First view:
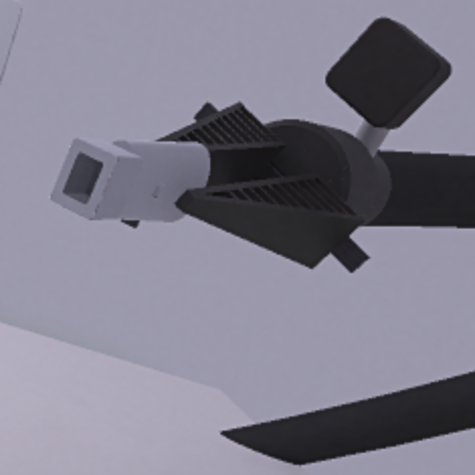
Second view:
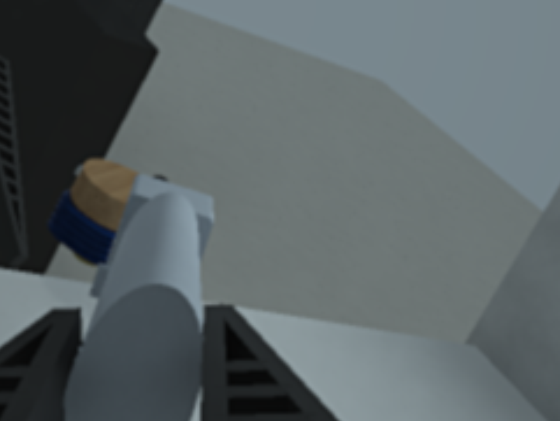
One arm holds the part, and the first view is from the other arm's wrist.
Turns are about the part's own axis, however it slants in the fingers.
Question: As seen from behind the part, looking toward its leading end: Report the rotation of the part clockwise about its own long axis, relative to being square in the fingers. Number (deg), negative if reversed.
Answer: +19.1

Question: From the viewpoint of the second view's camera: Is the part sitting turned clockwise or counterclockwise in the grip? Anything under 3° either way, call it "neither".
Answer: Clockwise

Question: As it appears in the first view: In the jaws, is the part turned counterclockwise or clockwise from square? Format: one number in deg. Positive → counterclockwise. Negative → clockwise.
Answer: +19.1
